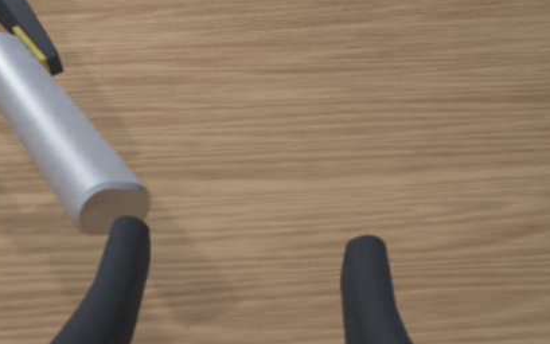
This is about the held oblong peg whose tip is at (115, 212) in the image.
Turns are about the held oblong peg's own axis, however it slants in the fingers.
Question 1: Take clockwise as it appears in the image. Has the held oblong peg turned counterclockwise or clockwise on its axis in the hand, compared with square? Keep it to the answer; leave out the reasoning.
clockwise
